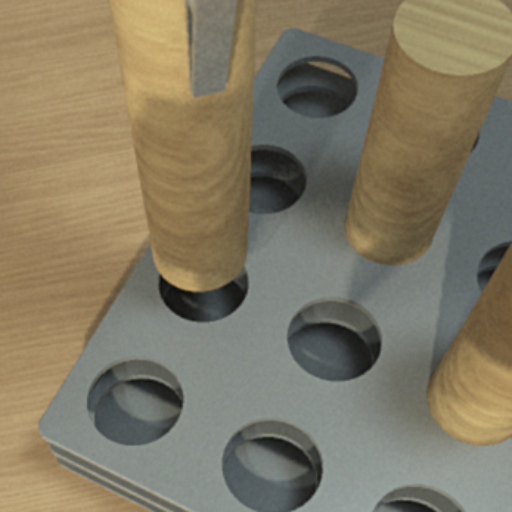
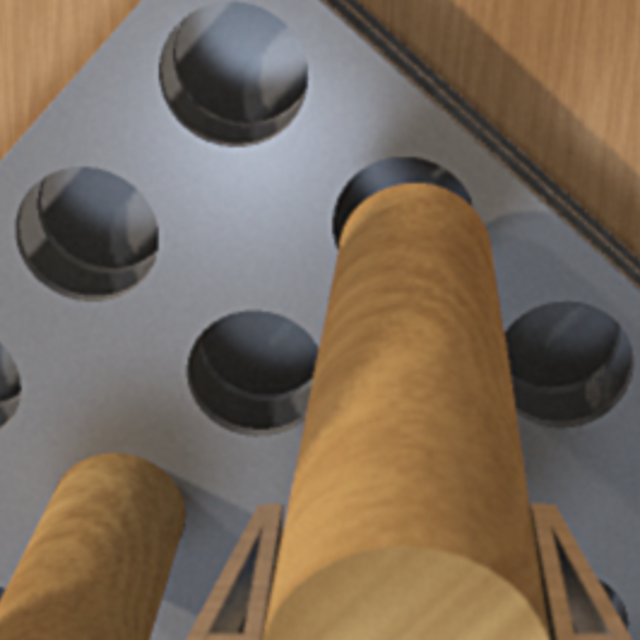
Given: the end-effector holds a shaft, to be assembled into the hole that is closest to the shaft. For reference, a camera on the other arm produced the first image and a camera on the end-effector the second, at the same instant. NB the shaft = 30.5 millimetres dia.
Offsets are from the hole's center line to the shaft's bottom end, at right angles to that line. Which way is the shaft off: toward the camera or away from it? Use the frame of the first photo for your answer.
Away from the camera, 2.1 mm.

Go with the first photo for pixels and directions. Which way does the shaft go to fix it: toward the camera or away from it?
Toward the camera, 2.1 mm.

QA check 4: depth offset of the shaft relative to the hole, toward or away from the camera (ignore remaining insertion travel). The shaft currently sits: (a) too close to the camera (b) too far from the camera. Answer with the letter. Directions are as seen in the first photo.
b
